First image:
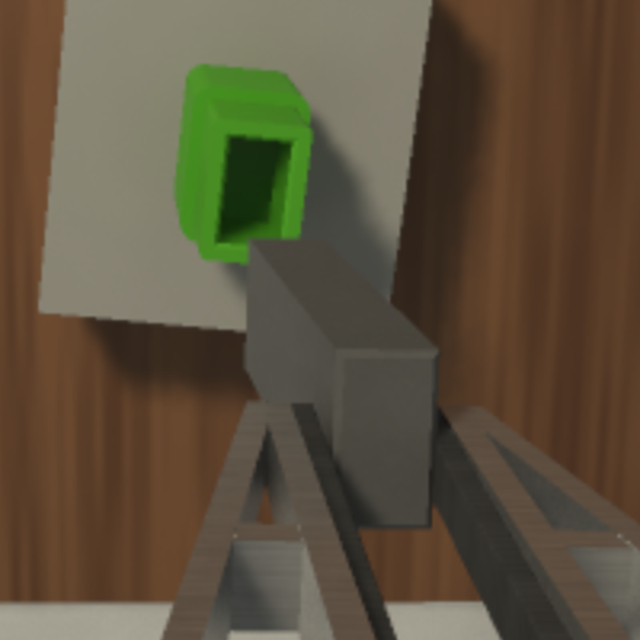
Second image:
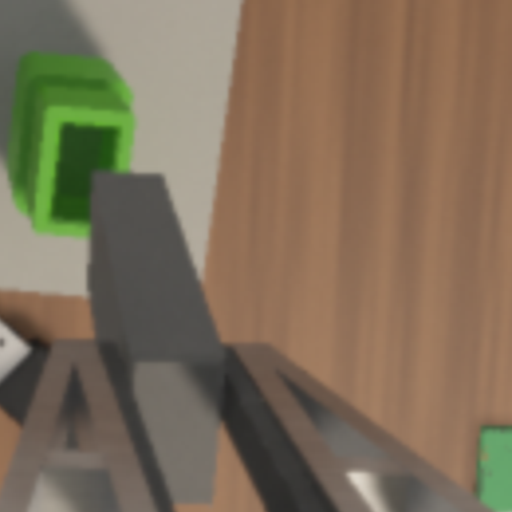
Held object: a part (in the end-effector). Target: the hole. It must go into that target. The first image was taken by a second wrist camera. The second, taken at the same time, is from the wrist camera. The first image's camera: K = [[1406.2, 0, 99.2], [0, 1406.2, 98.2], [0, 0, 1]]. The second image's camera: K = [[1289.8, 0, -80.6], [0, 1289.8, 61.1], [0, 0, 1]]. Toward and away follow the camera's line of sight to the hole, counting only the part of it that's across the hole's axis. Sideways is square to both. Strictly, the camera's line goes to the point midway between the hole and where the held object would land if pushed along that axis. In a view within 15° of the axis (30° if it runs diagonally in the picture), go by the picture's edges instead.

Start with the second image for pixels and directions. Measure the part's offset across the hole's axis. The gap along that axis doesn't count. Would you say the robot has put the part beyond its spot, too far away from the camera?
No
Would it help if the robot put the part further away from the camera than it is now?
Yes
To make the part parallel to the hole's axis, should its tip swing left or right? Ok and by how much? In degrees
Left, 5°
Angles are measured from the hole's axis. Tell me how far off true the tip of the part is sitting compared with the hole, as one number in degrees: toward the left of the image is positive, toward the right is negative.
-5°
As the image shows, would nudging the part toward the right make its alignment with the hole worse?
Yes
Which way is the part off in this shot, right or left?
It's off to the right.
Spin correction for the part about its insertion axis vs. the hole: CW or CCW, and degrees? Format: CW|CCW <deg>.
CW 4
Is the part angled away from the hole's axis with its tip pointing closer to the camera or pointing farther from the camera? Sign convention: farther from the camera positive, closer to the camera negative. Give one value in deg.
-3
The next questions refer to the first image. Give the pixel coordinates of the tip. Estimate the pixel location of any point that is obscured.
(282, 301)
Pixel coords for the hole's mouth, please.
(255, 194)
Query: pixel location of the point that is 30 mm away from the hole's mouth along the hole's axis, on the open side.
(280, 254)
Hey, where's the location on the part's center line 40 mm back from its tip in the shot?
(360, 407)
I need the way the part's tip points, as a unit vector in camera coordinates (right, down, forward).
[-0.05, -0.10, 0.99]
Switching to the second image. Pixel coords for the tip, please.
(123, 227)
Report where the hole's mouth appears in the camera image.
(83, 174)
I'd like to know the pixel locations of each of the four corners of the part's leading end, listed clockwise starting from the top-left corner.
(97, 173), (157, 175), (149, 279), (91, 277)
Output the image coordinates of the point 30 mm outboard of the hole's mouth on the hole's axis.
(110, 233)
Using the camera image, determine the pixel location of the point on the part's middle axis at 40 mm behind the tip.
(160, 382)
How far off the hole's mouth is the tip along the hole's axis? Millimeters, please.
38 mm
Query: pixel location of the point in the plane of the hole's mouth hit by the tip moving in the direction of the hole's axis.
(87, 153)
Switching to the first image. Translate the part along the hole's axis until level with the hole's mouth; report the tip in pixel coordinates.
(251, 216)
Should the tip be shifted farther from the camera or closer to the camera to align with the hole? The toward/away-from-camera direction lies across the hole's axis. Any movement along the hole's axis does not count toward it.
Closer
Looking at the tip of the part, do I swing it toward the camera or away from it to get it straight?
Toward
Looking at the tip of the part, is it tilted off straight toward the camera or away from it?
Away
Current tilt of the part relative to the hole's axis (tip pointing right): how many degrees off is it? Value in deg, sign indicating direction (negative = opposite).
-5
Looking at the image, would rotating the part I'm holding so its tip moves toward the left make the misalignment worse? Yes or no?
Yes
